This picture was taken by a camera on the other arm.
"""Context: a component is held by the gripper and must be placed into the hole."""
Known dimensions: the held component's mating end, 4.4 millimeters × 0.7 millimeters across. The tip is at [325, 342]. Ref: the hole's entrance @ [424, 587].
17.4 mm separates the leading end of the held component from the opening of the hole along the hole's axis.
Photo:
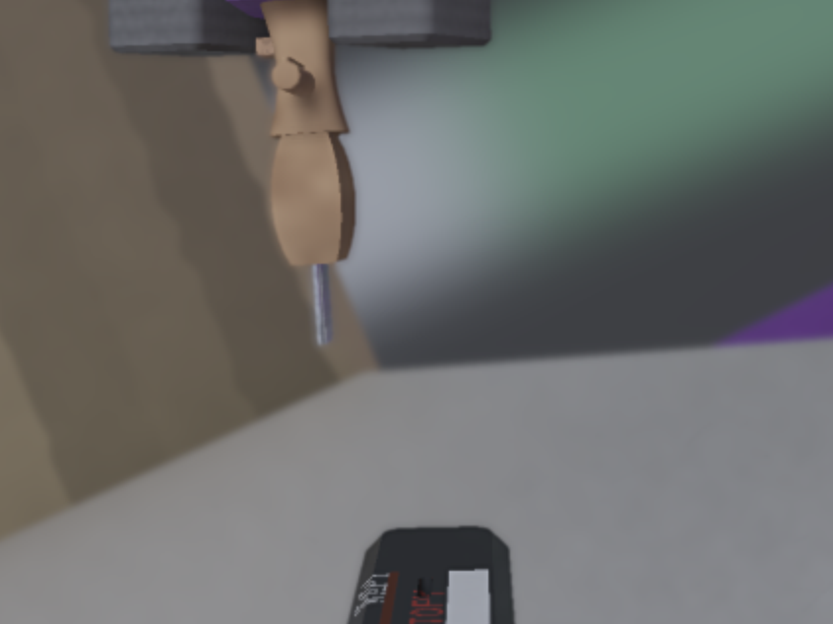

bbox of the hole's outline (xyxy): [416, 577, 433, 597]
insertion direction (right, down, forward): [0.02, 1.00, 0.02]
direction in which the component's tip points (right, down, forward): [0.08, 1.00, -0.04]
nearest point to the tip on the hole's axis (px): [420, 349]
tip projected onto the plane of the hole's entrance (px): [330, 570]
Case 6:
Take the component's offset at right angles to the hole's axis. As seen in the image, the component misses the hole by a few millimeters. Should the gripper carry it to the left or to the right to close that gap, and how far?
To the right, 7.0 mm
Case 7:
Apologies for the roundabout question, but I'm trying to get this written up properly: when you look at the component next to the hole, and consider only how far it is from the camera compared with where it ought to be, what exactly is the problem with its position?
It's too far from the camera
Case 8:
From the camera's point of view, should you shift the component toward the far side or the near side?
The near side
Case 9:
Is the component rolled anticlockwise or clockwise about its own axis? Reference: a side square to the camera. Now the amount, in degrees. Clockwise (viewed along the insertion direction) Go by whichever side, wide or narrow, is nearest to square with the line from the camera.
clockwise, 8.8°
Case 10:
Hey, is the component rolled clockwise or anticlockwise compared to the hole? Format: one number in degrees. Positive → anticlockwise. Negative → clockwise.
-2.6
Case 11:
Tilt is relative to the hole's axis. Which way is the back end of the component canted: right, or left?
It's canted left.
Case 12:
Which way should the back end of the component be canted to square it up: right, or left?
It should be canted right.
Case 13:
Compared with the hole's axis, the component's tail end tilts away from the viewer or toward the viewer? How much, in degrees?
away, 3.9°
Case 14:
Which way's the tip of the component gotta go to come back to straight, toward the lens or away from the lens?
Away
